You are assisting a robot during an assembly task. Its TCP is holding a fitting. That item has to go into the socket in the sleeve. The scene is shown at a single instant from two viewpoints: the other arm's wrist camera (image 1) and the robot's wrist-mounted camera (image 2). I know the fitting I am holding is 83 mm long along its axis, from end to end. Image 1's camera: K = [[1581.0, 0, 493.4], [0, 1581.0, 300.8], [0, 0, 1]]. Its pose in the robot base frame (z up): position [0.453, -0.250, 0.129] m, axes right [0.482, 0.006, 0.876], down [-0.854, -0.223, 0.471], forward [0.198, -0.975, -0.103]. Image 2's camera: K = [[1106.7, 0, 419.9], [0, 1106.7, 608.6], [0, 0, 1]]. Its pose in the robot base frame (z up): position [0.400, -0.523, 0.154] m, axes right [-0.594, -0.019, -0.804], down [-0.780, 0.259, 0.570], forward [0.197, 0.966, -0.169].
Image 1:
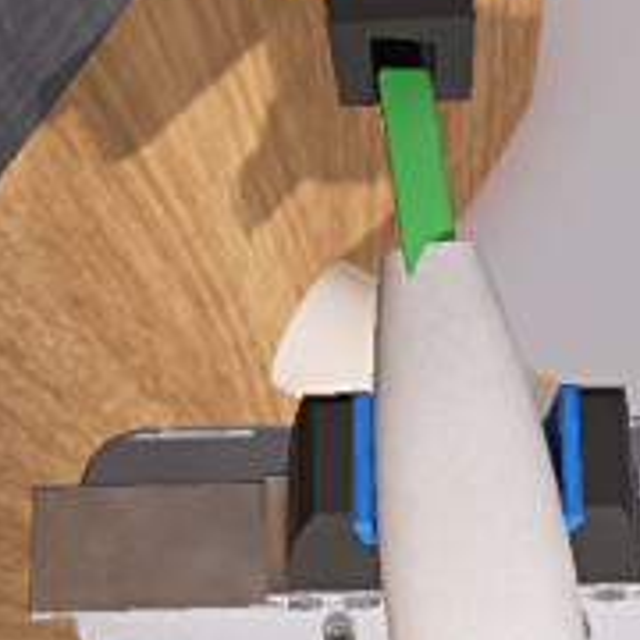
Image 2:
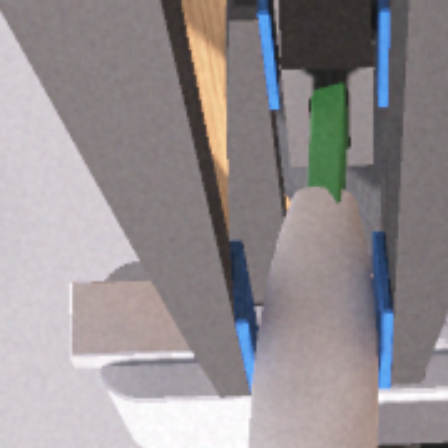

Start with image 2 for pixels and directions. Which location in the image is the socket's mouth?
(329, 120)
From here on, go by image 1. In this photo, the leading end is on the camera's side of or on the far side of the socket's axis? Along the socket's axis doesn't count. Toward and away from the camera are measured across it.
Far side
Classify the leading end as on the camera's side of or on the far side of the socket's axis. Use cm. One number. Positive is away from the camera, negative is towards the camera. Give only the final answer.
0.30
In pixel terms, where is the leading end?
(404, 89)
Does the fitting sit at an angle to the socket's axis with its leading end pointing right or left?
Left
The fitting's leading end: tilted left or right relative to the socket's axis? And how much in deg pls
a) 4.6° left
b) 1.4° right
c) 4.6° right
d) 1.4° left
a
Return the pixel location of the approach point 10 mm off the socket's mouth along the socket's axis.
(410, 169)
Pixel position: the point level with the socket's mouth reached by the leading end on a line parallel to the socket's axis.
(403, 76)
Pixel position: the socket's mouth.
(403, 64)
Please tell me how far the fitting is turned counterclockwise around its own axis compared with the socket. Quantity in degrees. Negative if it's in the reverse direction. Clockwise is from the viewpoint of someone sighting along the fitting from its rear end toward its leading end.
0.0
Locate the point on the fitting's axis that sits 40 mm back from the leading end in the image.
(468, 518)
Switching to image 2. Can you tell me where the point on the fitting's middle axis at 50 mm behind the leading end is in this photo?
(315, 435)
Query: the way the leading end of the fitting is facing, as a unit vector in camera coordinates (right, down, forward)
[0.02, -0.96, 0.27]
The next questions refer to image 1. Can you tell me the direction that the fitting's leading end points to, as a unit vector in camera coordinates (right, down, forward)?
[-0.15, -0.97, 0.21]
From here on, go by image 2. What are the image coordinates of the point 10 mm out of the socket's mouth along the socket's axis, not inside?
(332, 179)
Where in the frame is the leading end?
(330, 112)
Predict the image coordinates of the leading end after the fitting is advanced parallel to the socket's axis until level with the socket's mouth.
(329, 105)
